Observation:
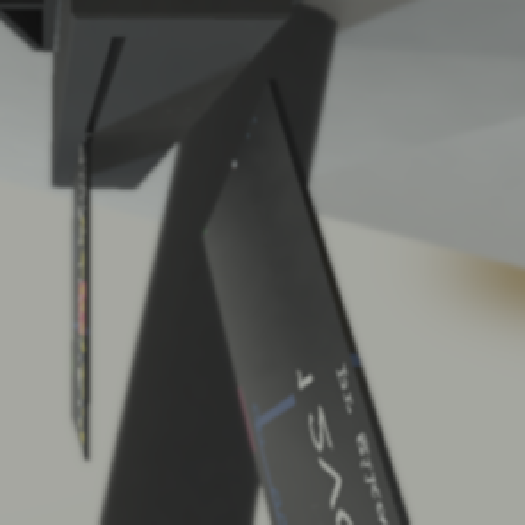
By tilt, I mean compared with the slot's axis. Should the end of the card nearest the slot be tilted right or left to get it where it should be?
right
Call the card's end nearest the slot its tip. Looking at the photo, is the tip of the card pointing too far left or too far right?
It's pointing too far left.
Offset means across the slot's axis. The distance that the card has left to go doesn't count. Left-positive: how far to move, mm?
17.1 mm
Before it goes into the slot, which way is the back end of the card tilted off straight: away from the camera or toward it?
The back end is tilted 13° toward the camera.
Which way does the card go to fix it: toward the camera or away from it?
Toward the camera, 7.9 mm.
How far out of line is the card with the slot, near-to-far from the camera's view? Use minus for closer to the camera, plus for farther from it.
+7.9 mm
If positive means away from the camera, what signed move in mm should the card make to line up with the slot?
-7.9 mm
